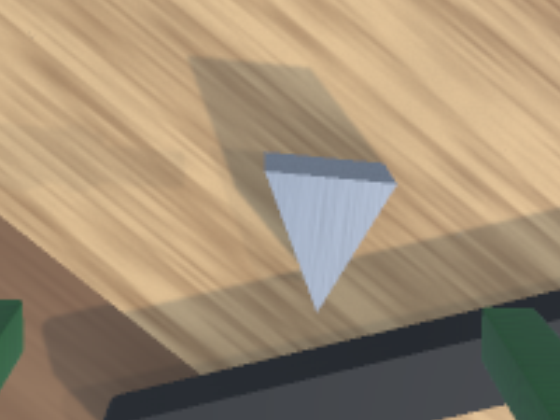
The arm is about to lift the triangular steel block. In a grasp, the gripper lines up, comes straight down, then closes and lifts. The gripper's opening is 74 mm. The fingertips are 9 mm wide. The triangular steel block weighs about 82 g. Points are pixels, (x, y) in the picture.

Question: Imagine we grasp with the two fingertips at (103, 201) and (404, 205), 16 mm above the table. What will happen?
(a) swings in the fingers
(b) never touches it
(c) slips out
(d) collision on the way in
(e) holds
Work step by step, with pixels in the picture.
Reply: Way in: clear.
The fingers overlap it by 4 mm from their tips.
Width at the pads: 28 mm
Once gripped, the pads press on it head-on.
Weight: about 82 g
Center of mass: (323, 210), 4 mm horizontally from the middle of where it's gripped
The pads can hold that.
Answer: e
